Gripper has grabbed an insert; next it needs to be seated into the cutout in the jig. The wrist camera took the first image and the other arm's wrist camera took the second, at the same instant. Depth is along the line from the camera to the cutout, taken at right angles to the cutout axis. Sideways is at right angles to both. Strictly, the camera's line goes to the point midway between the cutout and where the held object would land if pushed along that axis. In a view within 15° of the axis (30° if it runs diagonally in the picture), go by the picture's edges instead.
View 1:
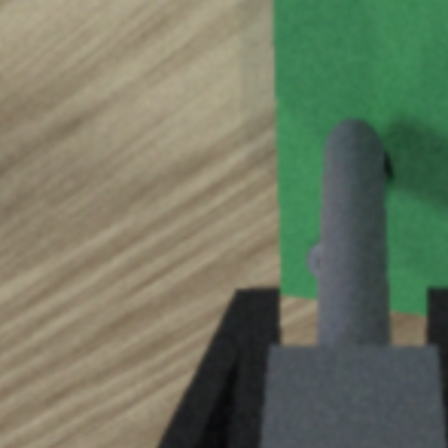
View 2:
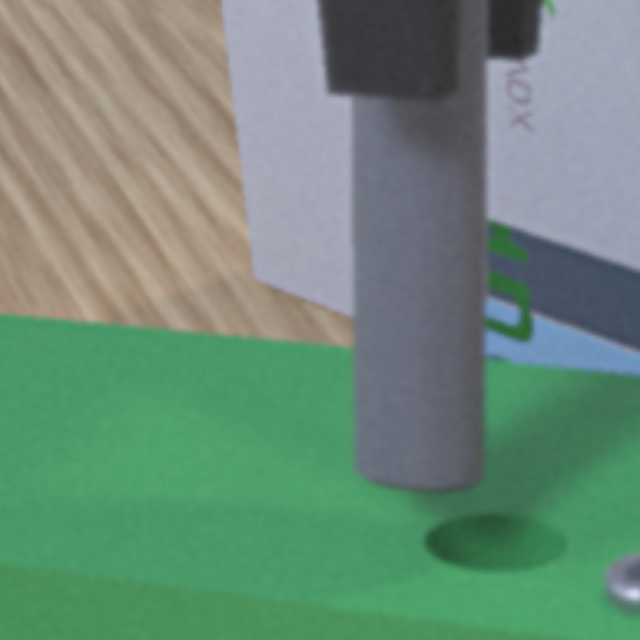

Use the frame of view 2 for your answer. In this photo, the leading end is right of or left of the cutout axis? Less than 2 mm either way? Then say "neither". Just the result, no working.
left
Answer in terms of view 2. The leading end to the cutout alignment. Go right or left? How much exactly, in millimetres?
right, 4.1 mm
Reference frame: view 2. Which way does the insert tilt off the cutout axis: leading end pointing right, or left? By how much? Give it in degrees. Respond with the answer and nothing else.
left, 5.1°
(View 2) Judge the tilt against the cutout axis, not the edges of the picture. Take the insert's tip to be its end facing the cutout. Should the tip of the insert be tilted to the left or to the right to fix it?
The tip should be tilted to the right.
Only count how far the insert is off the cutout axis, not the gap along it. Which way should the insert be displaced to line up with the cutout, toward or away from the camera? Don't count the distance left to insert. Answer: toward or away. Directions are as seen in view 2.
toward
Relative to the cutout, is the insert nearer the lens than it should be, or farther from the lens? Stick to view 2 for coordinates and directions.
Farther
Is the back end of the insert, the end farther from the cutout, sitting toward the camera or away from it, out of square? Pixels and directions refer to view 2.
Away from it
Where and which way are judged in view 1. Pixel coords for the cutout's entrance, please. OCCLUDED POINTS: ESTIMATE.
[362, 174]
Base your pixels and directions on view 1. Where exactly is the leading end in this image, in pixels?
[353, 153]
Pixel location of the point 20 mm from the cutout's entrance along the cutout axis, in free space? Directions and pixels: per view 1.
[307, 291]
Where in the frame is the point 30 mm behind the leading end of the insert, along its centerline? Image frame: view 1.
[353, 355]
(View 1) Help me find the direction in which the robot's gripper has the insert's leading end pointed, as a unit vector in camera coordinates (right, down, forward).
[0.00, -0.44, 0.90]
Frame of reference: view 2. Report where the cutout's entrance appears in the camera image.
[495, 542]
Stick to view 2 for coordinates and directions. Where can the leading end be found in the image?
[419, 480]
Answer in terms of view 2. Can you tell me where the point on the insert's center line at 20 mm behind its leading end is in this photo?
[418, 147]
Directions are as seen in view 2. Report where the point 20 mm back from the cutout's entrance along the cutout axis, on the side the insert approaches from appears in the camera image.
[468, 237]
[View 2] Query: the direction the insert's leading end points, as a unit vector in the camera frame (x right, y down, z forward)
[0.01, 0.98, 0.18]
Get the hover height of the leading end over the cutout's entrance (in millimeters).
3.7 mm
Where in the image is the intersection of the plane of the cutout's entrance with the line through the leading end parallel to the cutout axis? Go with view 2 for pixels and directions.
[424, 534]
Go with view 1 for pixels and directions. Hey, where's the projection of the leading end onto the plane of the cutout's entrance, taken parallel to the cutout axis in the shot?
[362, 135]
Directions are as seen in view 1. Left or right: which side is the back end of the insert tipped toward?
Right
